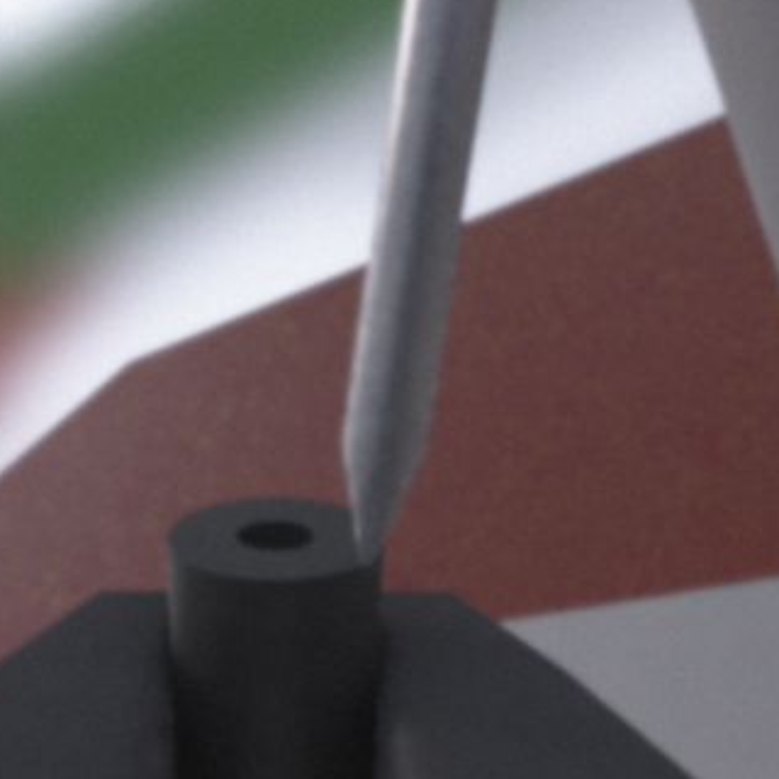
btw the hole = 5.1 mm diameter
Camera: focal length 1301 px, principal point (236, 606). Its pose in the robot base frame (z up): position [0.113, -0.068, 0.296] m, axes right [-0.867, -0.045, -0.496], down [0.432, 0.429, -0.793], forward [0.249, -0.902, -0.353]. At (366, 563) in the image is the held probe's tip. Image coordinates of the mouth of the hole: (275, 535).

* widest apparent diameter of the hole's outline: 79 px
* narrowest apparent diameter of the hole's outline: 30 px

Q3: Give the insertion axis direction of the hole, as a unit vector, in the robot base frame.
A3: [0.49, 0.00, -0.87]
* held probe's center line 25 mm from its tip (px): (434, 113)
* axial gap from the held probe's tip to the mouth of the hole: 1 mm
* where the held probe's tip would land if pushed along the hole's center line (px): (365, 578)
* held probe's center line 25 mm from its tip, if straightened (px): (381, 112)

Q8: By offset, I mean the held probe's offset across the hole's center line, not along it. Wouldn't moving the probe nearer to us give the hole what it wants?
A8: No

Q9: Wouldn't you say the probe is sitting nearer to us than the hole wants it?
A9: Yes

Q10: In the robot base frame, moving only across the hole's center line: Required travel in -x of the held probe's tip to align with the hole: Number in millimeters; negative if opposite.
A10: -5

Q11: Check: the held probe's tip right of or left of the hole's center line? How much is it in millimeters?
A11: right, 6 mm

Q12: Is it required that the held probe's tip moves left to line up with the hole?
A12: yes
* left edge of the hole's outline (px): (235, 534)

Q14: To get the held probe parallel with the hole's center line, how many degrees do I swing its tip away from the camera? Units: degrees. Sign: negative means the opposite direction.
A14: 4

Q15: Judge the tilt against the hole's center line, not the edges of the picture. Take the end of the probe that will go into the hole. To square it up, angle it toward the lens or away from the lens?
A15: Away from the lens
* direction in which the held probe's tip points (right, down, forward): [-0.11, 0.92, 0.37]

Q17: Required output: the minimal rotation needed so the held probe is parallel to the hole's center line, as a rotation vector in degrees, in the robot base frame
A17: [-4, 6, -2]
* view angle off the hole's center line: 68 deg
